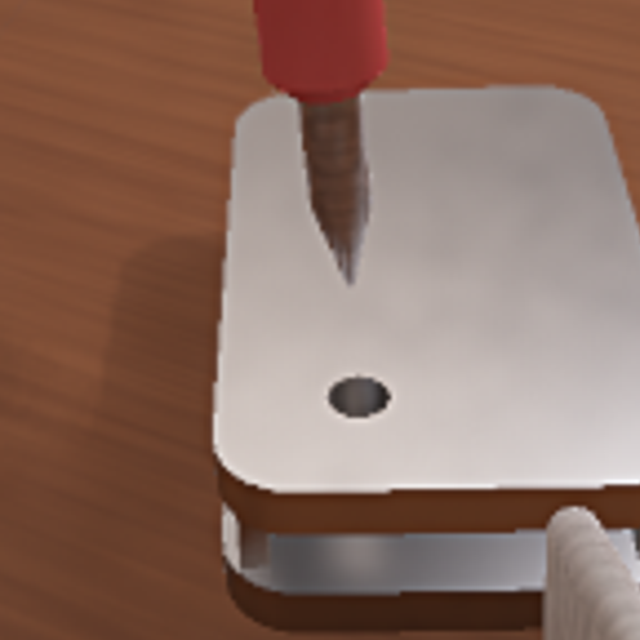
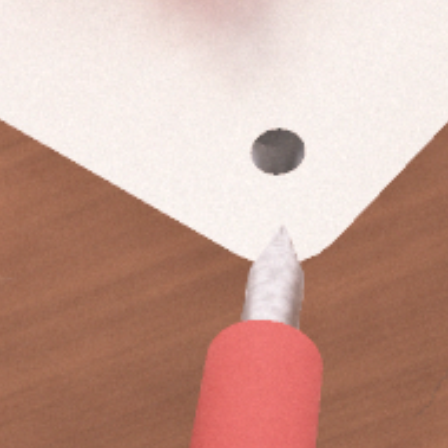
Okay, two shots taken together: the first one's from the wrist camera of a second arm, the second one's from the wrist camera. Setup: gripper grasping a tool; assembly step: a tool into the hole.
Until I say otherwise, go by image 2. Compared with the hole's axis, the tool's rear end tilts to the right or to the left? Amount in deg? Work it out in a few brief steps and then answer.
Leading end at (283, 228)
30 mm back along its center line: (255, 428)
If it were straight, that would be at (306, 431)
The difference has a component of 50.4 px to the left
At about 11.36 px/mm, that's 50.4 / 11.36 = 4.4 mm
Its rear end leans asin(4.4 / 30) = 8° that way, so its leading end points to the right
Answer: 8° left
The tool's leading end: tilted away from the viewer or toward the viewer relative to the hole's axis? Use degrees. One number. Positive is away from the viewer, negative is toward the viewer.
+1
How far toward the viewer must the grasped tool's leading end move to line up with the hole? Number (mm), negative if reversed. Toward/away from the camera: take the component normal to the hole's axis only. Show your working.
Image 2: leading end at (283, 228), hole at (278, 151)
Image 1: leading end at (350, 284), hole at (358, 396)
Let g be the gap along the axis, d the offset away from image 2's camera, and s the offset to the right in image 2
s ≈ -0.4 mm
In image 2 it looks 8.0 mm out along the axis: 0.55 g + 0.83 d = 8.0
In image 1 it looks 10.4 mm out along the axis: 0.75 g - 0.46 d - 0.47 s = 10.4
Solving: g = 13.9 mm, d = 0.4 mm
Answer: +0.4
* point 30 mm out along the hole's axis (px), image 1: (355, 133)
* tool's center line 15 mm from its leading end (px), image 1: (333, 136)
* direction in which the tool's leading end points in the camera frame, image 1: [0.12, 0.86, 0.49]
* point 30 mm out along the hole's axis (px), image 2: (298, 325)
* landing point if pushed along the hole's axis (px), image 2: (274, 155)
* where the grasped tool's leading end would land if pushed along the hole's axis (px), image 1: (352, 397)
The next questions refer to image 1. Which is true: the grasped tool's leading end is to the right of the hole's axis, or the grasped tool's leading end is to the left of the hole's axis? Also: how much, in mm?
0.6 mm left
